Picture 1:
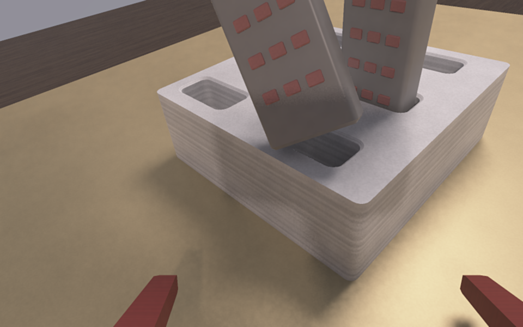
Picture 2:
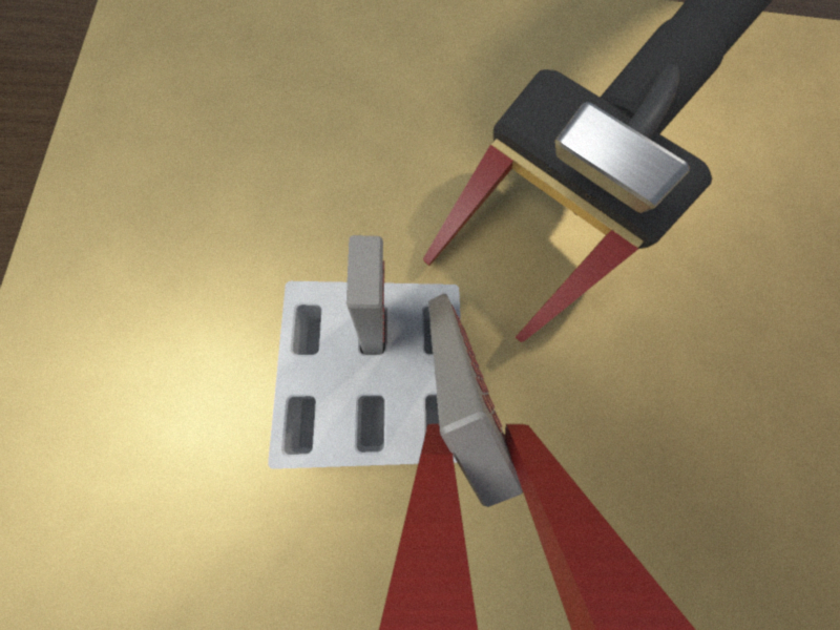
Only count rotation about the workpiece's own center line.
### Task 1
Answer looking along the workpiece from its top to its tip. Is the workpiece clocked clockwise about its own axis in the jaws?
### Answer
No
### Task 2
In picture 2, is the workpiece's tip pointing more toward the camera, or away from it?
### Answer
Away
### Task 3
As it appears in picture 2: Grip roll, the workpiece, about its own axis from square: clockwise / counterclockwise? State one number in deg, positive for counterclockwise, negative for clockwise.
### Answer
27
